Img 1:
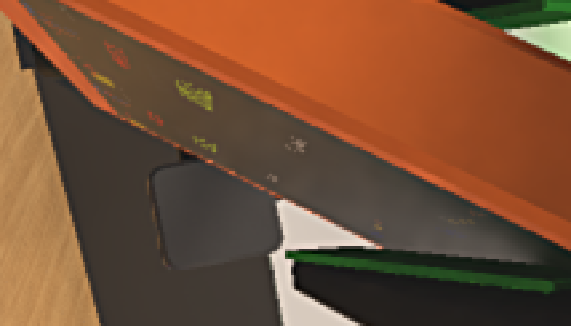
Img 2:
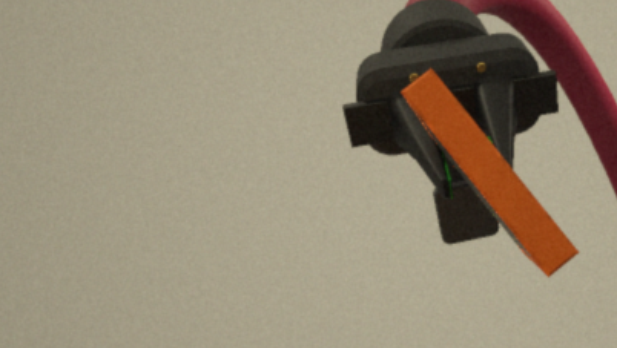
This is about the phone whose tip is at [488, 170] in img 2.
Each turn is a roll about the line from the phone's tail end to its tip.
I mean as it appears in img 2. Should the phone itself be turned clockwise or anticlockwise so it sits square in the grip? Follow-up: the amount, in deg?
28° clockwise

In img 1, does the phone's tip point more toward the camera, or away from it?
Away

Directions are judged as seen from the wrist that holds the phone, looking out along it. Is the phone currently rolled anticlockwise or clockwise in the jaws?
Clockwise

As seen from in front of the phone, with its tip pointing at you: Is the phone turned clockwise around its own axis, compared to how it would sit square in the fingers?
No

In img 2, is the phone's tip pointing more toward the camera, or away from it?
Toward

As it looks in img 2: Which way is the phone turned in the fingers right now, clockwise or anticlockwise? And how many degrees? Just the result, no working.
28° anticlockwise
